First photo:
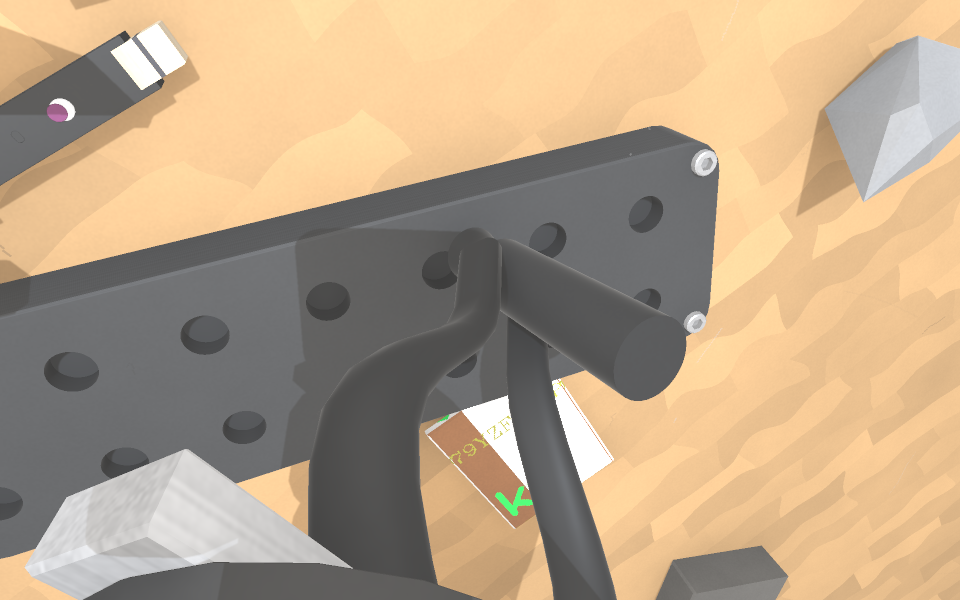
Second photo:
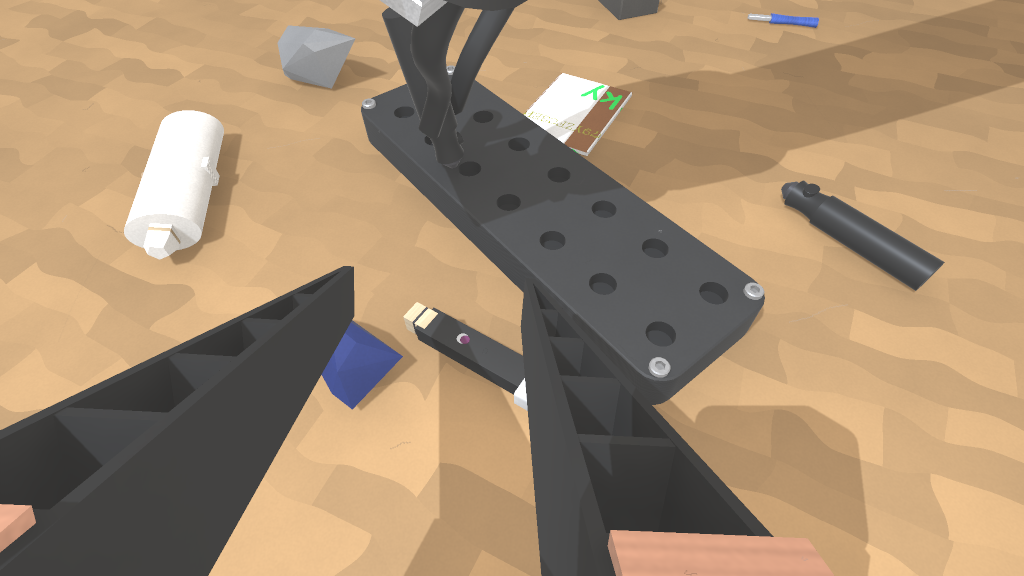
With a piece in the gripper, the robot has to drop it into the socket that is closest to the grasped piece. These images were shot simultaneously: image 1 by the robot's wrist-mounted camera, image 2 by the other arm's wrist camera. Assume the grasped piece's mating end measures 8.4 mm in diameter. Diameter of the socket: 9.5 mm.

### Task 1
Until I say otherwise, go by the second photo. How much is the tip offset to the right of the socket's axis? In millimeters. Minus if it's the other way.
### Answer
-6.5
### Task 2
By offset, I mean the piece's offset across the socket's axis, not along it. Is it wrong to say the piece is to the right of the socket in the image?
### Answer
Yes
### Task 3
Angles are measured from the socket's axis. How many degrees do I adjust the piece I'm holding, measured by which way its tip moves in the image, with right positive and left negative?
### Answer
-10.0°
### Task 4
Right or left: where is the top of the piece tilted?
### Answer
left
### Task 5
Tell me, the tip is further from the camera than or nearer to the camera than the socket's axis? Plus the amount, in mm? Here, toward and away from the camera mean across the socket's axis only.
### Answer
2.3 mm further
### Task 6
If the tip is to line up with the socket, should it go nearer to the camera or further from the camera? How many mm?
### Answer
2.3 mm nearer
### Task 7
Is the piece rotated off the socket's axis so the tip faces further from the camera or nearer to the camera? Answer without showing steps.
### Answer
nearer
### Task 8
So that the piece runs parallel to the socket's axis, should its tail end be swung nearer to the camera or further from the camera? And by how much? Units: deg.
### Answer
5.3° nearer
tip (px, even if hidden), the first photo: [462, 248]
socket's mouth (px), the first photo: [442, 270]
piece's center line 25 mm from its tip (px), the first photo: [519, 281]
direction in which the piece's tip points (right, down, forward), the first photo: [-0.46, -0.32, 0.83]
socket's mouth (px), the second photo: [469, 168]
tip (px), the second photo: [453, 165]
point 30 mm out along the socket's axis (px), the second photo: [463, 104]
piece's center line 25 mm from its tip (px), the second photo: [435, 111]
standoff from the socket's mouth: 0.4 mm
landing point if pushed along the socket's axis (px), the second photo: [453, 166]
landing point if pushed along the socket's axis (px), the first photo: [461, 247]
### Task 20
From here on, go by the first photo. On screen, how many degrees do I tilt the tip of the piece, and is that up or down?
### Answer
7.1°, up
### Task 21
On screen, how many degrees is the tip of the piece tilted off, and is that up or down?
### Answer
7.1°, down
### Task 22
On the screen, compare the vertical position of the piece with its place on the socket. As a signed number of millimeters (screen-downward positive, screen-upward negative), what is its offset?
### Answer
-5.1 mm
